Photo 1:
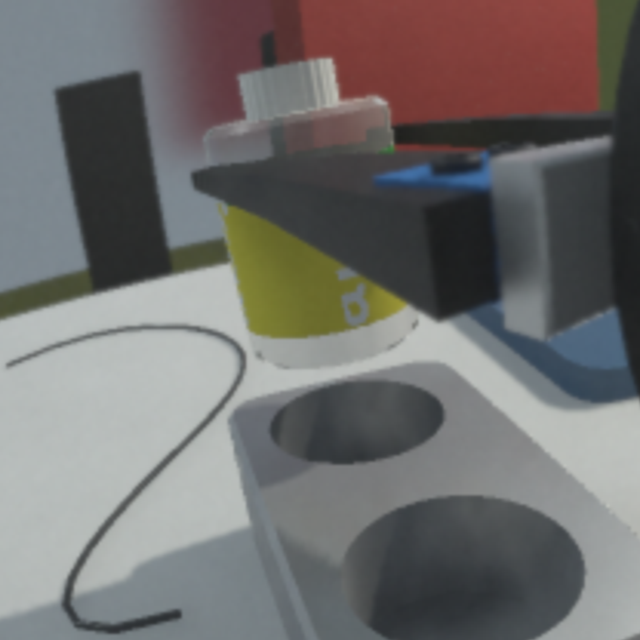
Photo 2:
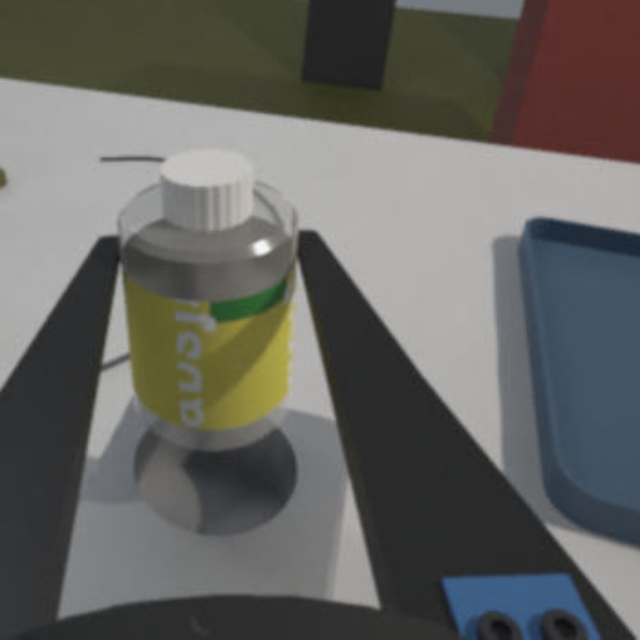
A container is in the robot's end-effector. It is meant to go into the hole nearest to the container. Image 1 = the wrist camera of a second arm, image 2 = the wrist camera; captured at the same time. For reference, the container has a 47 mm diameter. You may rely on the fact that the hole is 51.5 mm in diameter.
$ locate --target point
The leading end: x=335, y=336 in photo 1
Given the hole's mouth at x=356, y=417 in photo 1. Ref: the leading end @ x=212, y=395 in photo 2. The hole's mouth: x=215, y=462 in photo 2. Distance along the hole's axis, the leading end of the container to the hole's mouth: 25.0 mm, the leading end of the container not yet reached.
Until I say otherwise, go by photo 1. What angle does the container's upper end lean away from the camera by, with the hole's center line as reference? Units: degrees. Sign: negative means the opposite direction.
1

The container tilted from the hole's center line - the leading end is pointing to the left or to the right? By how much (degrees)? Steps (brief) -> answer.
Leading end at x=335, y=336
50 mm back along its center line: x=302, y=160
If it were straight, that would be at x=316, y=158
The difference has a component of 14.3 px to the left
At about 3.94 px/mm, that's 14.3 / 3.94 = 3.6 mm
Its upper end leans asin(3.6 / 50) = 4° that way, so its leading end points to the right
Answer: right, 4°

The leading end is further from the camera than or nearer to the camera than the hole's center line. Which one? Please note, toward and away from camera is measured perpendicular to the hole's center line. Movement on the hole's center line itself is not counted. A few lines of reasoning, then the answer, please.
Photo 1: leading end at x=335, y=336, hole at x=356, y=417
Photo 2: leading end at x=212, y=395, hole at x=215, y=462
Let g be the gap along the axis, d the offset away from photo 1's camera, and s the offset to the right in photo 1
s ≈ -3.3 mm
In photo 1 it looks 23.1 mm out along the axis: 0.89 g + 0.46 d = 23.1
In photo 2 it looks -2.0 mm across the axis (right is positive): 0.45 d + 0.89 s = -2.0
Solving: g = 24.9 mm, d = 2.1 mm
Answer: further

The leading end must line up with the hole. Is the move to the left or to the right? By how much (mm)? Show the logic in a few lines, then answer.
Leading end at x=335, y=336, hole at x=356, y=417
Gap along the axis ≈ 25.0 mm
Pushed straight in, it lands at x=345, y=415
Its miss has a component of 11.1 px to the left
Scale that way ≈ 3.41 px/mm
Offset = 11.1 / 3.41 = 3.3 mm
Answer: right, 3.3 mm

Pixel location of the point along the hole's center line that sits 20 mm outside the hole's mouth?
x=349, y=354

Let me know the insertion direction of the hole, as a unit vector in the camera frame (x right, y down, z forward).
[0.07, 0.83, 0.55]

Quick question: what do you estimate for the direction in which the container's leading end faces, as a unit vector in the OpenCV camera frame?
[0.14, 0.83, 0.55]

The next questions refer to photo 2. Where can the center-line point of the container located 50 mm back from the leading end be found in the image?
x=208, y=252

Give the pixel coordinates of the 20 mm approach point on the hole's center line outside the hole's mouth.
x=218, y=416

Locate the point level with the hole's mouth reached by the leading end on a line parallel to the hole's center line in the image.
x=209, y=453

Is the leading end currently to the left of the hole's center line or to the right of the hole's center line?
left
